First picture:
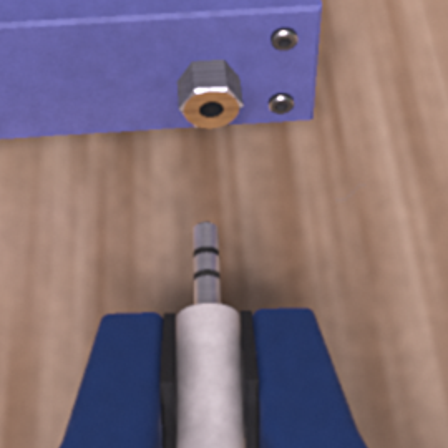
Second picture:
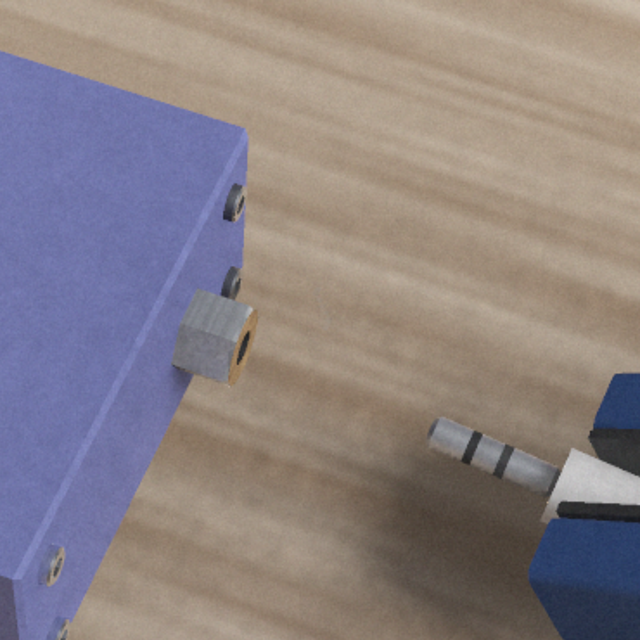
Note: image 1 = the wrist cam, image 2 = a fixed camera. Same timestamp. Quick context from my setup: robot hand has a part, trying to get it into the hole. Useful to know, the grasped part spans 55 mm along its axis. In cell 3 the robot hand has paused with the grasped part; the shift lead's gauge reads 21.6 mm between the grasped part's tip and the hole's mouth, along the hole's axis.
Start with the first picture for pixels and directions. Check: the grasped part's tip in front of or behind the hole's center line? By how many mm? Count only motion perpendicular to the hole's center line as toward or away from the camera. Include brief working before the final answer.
The first picture: tip at (205, 226), hole at (211, 109)
The second picture: tip at (430, 429), hole at (243, 347)
Let g be the gap along the axis, d the offset away from the first picture's camera, and s the offset to the right in the first picture
s ≈ -2.3 mm
In the first picture it looks 15.9 mm out along the axis: 0.74 g + 0.67 d + 0.01 s = 15.9
In the second picture it looks 20.9 mm out along the axis: 0.98 g + 0.16 d + 0.1 s = 20.9
Solving: g = 21.6 mm, d = -0.1 mm
=> In front, 0.1 mm
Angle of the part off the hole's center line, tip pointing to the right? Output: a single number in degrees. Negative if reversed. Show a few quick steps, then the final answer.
Tip at (205, 226)
20 mm back along its center line: (208, 361)
If it were straight, that would be at (216, 354)
The difference has a component of 7.9 px to the left
At about 7.93 px/mm, that's 7.9 / 7.93 = 1.0 mm
Its tail end leans asin(1.0 / 20) = 3° that way, so its tip points to the right
=> 3
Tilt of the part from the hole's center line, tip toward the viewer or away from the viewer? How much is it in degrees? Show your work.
If it were straight, the part would be seen about 54° from end-on
It's seen about 58° from end-on
Its tail end leans 58 - 54 = 4° away from the viewer, so its tip points toward the viewer
=> Toward, 4°
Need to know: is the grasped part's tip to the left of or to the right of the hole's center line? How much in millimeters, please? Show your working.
Tip at (205, 226), hole at (211, 109)
Gap along the axis ≈ 21.6 mm
Pushed straight in, it lands at (196, 110)
Its miss has a component of 15.3 px to the left
Scale that way ≈ 6.66 px/mm
Offset = 15.3 / 6.66 = 2.3 mm
=> Left, 2.3 mm
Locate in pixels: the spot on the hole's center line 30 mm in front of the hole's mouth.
(227, 276)
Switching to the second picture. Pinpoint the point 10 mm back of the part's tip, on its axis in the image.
(519, 468)
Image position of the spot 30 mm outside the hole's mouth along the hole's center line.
(515, 438)
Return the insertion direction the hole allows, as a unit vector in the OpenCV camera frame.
[-0.93, -0.32, 0.18]
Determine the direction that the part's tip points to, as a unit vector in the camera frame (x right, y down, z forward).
[-0.91, -0.40, 0.13]
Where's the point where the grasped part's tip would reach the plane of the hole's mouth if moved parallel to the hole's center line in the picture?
(235, 363)
